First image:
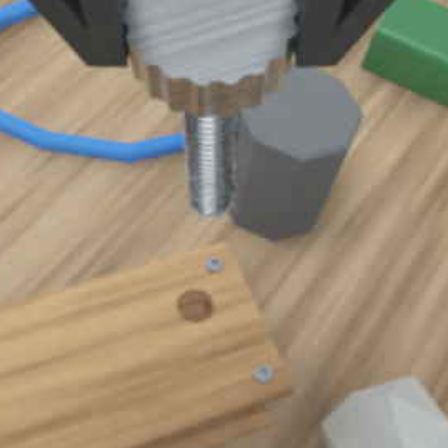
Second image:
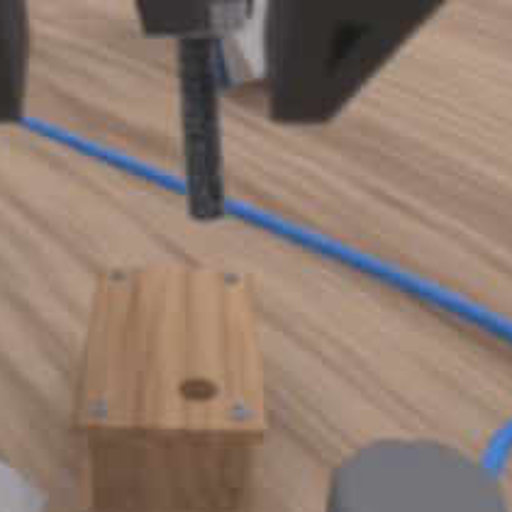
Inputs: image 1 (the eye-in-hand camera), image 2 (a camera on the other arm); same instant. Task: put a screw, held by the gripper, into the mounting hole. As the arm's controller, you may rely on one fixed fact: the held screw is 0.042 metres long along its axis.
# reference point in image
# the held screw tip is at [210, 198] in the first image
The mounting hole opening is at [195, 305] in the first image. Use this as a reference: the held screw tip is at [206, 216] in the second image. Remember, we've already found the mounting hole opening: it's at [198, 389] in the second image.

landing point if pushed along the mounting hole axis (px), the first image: [191, 305]
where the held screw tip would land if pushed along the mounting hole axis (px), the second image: [199, 387]
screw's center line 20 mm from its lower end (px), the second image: [200, 115]
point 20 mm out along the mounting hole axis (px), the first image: [203, 261]
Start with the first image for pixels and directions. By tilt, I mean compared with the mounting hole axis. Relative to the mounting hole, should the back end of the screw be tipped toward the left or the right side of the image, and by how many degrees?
Toward the right side, 5 degrees
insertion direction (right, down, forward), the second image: [0.00, 0.76, 0.65]
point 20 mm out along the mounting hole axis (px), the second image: [201, 310]
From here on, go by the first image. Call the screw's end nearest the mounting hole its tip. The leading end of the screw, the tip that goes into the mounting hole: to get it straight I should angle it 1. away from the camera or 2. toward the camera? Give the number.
2
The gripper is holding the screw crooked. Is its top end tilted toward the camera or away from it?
toward
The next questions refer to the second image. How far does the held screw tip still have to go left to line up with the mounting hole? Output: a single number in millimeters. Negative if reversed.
0.4
